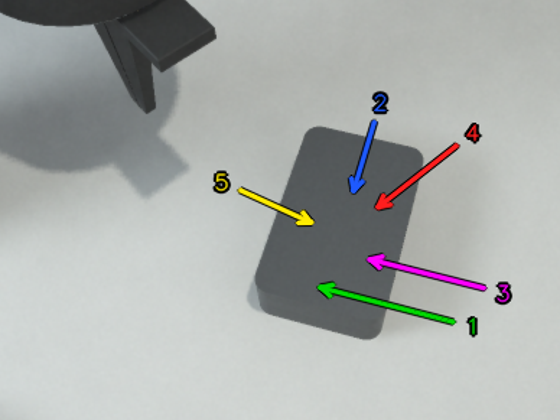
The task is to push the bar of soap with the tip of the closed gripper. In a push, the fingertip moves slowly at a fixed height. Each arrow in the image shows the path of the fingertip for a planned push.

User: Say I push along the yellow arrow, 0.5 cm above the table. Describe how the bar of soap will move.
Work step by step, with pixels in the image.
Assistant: The push goes from (240, 190) to (310, 222).
In the image, it goes mostly right.
The center of mass is at (342, 229). Projected to the push's height, it's at (341, 237).
The push's line passes through the center of mass.
Pushing right, through the center of mass, slides it with almost no turn.
Answer: It slides along with almost no turn.
